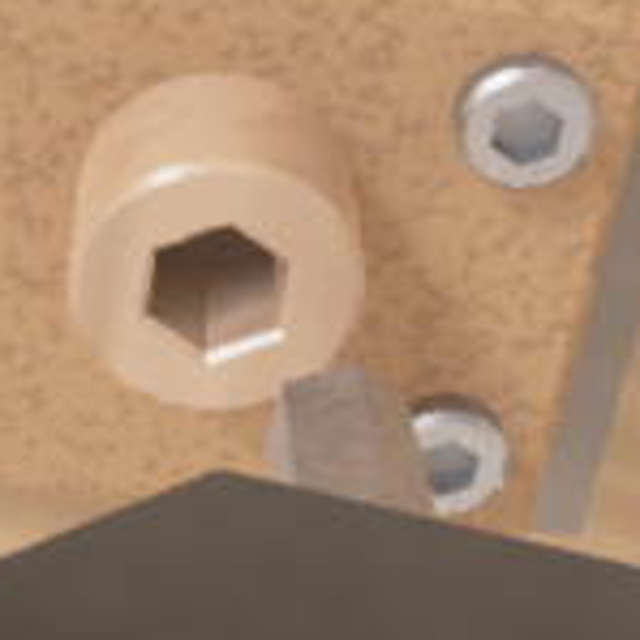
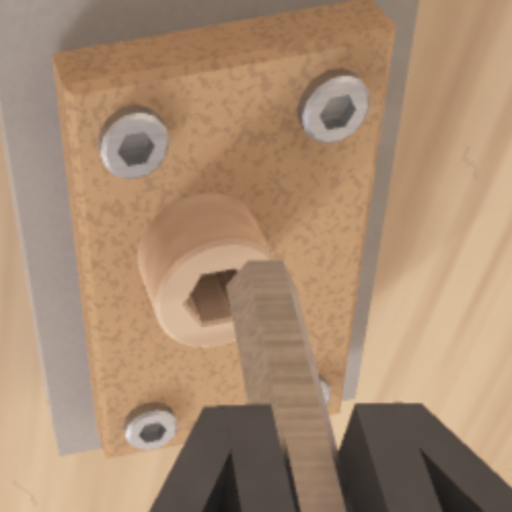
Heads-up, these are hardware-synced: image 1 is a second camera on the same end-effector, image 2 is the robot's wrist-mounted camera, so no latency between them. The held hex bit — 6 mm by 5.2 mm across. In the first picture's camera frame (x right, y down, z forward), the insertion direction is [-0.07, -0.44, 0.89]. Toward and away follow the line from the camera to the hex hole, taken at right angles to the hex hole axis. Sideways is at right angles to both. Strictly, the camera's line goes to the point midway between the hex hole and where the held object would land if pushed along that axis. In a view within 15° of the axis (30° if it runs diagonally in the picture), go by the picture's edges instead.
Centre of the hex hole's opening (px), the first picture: (218, 293)
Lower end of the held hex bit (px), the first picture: (336, 424)
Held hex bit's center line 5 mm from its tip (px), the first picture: (346, 486)
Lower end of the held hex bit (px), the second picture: (260, 282)
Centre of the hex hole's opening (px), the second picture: (219, 297)
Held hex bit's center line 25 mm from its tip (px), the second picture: (308, 501)
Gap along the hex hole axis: 5 mm
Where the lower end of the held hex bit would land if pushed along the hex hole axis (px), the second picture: (243, 248)
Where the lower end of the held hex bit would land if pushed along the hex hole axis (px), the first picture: (328, 349)

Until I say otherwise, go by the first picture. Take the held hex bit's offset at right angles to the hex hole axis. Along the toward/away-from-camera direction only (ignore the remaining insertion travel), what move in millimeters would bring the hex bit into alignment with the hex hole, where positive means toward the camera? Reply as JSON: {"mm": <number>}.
{"mm": 3}

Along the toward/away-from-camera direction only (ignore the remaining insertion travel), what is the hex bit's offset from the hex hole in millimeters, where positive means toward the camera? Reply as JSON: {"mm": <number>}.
{"mm": -3}

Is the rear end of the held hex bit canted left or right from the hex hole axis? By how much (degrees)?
Right, 1 degree

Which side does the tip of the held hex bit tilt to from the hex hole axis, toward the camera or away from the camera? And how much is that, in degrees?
Away, 9 degrees

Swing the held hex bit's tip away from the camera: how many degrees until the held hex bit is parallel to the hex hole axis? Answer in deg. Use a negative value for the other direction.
-9

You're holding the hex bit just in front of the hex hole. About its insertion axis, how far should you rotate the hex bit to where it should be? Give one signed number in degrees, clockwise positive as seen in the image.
-5°

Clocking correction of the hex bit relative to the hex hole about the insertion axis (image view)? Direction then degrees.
CCW 5 deg

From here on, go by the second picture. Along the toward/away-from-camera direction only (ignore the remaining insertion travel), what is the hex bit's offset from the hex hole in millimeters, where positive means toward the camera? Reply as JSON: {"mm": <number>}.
{"mm": 4}
